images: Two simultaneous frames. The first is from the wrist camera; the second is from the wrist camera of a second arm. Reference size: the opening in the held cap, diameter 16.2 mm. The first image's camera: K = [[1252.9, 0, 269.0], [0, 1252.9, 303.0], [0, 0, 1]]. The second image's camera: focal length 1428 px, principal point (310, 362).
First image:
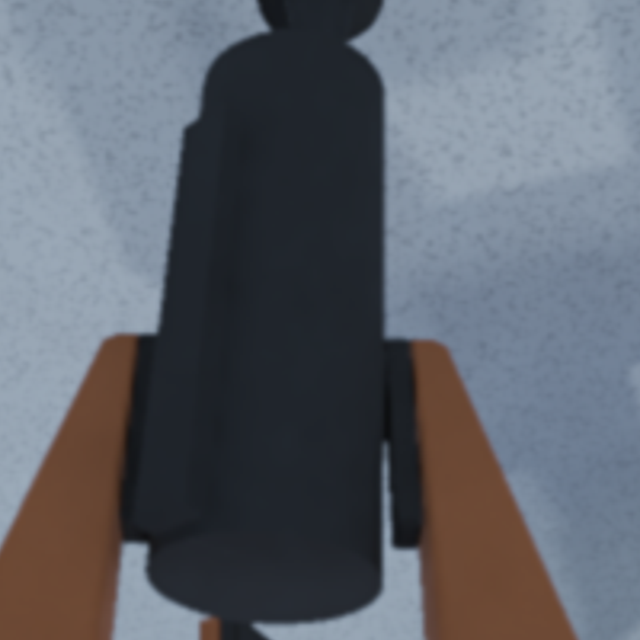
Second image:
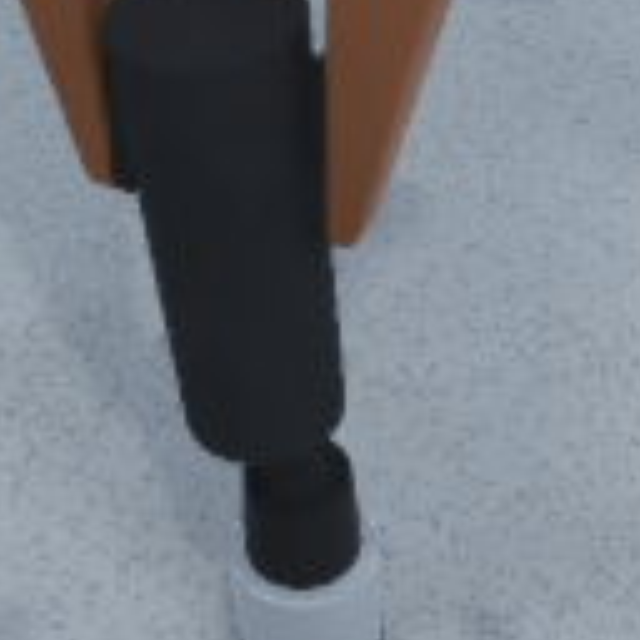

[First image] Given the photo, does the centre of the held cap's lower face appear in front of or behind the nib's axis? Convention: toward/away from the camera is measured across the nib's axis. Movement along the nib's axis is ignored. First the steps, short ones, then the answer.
The first image: leading end at (293, 95), nib at (320, 62)
The second image: leading end at (265, 405), nib at (292, 425)
Let g be the gap along the axis, d the offset away from the first image's camera, and s the offset to the right in the first image
s ≈ -2.8 mm
In the first image it looks 3.5 mm out along the axis: 0.7 g + 0.71 d + 0.01 s = 3.5
In the second image it looks 2.6 mm out along the axis: 0.66 g - 0.67 d - 0.34 s = 2.6
Solving: g = 3.8 mm, d = 1.3 mm
So: Behind
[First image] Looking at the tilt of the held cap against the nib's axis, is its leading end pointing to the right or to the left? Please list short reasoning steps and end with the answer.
Leading end at (293, 95)
50 mm back along its center line: (266, 533)
If it were straight, that would be at (288, 535)
The difference has a component of 21.5 px to the left
At about 12.07 px/mm, that's 21.5 / 12.07 = 1.8 mm
Its tail end leans asin(1.8 / 50) = 2° that way, so its leading end points to the right
So: Right
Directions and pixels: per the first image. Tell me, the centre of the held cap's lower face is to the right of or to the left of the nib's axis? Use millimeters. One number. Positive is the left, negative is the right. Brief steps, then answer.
Leading end at (293, 95), nib at (320, 62)
Gap along the axis ≈ 3.8 mm
Pushed straight on, it lands at (294, 70)
Its miss has a component of 26.3 px to the left
Scale that way ≈ 9.37 px/mm
Offset = 26.3 / 9.37 = 2.8 mm
So: +2.8
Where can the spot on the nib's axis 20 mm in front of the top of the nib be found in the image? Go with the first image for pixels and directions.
(321, 208)
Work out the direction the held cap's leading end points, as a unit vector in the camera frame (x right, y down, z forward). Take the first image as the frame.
[0.06, -0.82, 0.57]
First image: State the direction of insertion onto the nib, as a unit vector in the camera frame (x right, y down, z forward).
[0.02, -0.82, 0.57]
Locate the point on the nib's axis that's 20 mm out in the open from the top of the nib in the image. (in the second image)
(282, 308)
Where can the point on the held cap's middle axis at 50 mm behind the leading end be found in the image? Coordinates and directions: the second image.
(210, 50)
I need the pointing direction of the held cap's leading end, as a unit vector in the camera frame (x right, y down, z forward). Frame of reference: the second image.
[0.08, 0.70, 0.71]
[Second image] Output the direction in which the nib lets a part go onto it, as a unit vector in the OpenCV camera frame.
[0.05, 0.69, 0.72]
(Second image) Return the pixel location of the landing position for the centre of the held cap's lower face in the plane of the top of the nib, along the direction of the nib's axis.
(267, 426)
